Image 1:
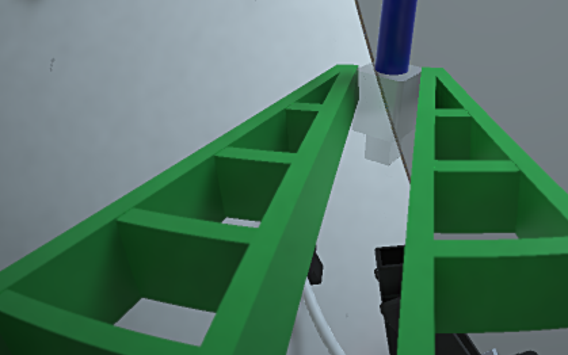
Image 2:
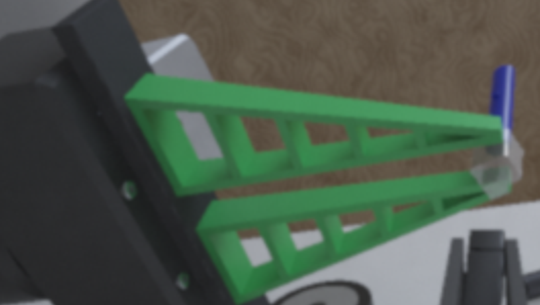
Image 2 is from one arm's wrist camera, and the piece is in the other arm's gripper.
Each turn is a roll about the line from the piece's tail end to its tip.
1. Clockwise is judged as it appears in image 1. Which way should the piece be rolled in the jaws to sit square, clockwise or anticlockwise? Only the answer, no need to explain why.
anticlockwise
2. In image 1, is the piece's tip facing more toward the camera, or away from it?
away
